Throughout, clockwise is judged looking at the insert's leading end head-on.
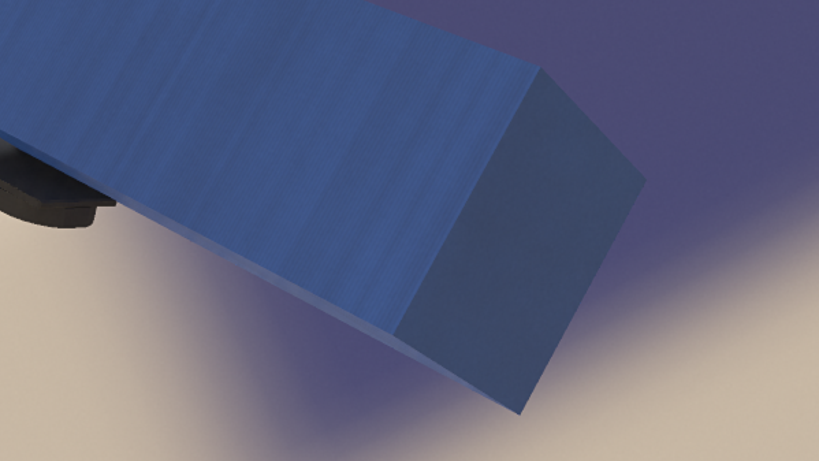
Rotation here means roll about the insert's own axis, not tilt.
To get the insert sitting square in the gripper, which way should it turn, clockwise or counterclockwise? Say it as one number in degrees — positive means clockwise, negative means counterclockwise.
-24
